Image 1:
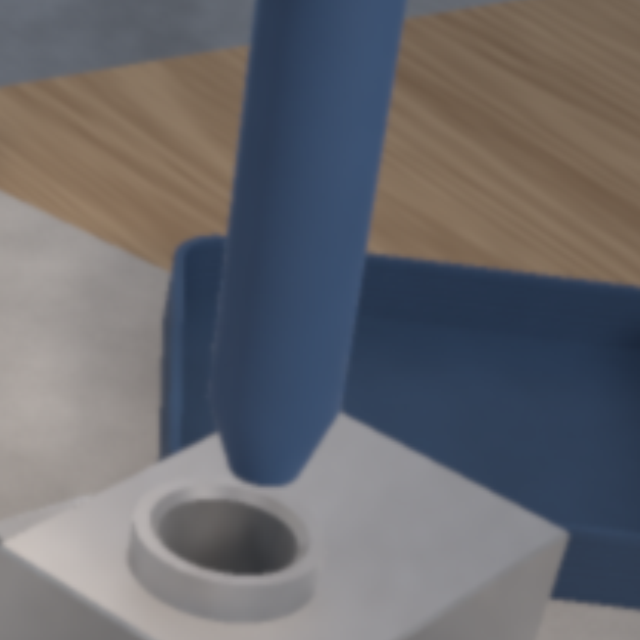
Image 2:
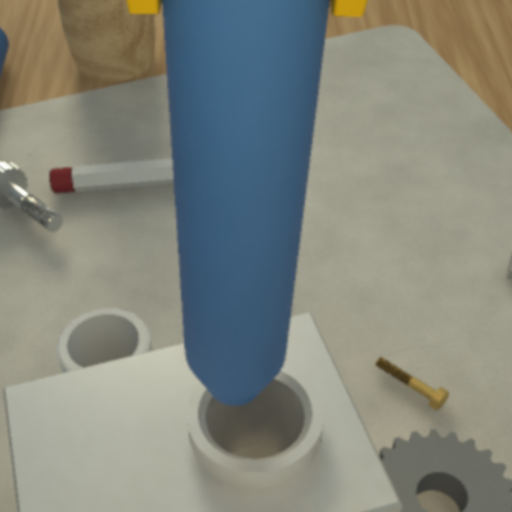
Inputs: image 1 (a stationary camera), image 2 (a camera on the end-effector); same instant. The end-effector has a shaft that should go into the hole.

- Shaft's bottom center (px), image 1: (264, 468)
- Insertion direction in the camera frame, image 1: [-0.08, 0.76, 0.64]
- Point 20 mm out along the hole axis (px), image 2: (253, 362)
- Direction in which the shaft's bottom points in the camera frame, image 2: [0.00, 0.59, 0.81]
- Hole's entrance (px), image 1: (229, 529)
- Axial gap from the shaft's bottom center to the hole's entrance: 11.7 mm
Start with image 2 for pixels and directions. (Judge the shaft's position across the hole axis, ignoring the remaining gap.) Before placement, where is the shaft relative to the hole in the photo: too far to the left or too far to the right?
It's too far to the left.
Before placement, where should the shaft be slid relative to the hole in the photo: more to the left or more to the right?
It should be slid more to the right.
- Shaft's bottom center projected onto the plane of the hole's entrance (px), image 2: (236, 410)
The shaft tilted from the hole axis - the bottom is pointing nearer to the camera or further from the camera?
Further
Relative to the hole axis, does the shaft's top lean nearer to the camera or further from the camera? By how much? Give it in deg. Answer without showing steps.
2° nearer
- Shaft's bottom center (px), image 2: (234, 383)
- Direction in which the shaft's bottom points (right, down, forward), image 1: [-0.02, 0.77, 0.64]
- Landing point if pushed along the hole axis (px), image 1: (252, 524)
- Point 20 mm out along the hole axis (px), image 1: (250, 431)
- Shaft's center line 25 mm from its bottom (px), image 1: (282, 339)
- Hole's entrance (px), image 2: (254, 411)
